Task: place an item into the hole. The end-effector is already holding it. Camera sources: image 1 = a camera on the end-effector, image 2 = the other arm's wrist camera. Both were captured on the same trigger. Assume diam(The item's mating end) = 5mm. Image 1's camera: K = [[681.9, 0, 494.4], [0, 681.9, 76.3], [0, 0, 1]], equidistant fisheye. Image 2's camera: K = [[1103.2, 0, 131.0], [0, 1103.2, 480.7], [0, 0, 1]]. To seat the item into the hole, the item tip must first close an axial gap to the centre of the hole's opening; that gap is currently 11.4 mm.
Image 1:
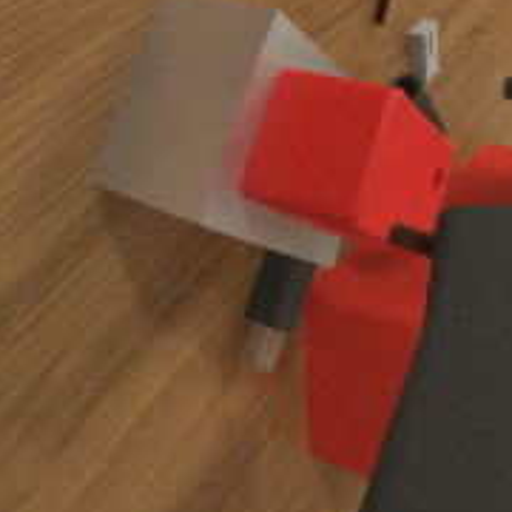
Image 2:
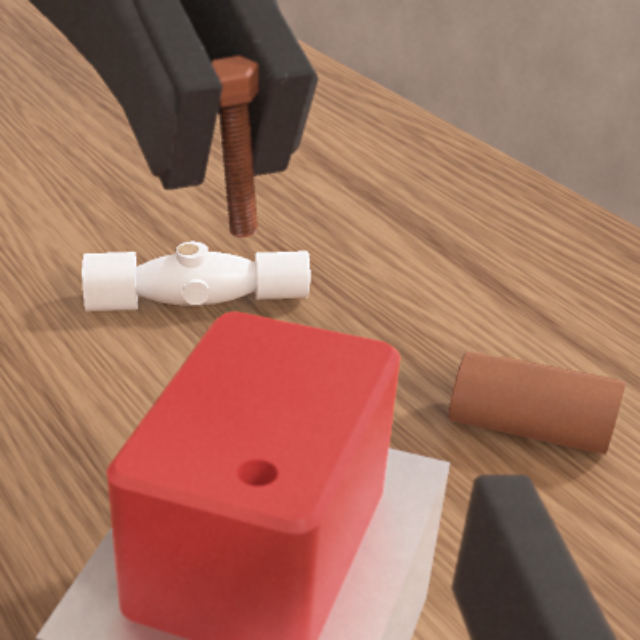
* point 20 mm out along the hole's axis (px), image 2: x=260, y=360
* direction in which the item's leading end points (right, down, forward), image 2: [0.14, 0.72, 0.68]

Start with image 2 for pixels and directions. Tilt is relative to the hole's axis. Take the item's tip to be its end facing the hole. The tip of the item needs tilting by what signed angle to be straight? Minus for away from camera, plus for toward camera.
+2°

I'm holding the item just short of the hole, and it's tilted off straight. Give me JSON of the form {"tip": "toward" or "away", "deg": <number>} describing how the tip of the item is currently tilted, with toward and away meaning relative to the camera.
{"tip": "away", "deg": 2}
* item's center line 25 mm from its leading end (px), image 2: x=231, y=92
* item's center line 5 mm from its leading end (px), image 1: x=416, y=240
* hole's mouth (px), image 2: x=257, y=472
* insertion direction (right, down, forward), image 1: [-0.94, -0.17, 0.29]
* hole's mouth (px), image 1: x=438, y=179
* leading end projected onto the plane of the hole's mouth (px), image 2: x=243, y=287

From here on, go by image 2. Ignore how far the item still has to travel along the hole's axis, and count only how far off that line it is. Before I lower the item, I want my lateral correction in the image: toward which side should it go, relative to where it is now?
The right.

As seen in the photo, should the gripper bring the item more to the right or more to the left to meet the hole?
It should bring it more to the right.
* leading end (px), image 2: x=243, y=230
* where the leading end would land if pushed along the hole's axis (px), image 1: x=341, y=217
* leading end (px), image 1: x=392, y=231

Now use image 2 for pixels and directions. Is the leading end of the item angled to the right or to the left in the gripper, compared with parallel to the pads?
right
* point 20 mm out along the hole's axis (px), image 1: x=509, y=195

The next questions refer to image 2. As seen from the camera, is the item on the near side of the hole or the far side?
far

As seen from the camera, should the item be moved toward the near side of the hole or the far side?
near
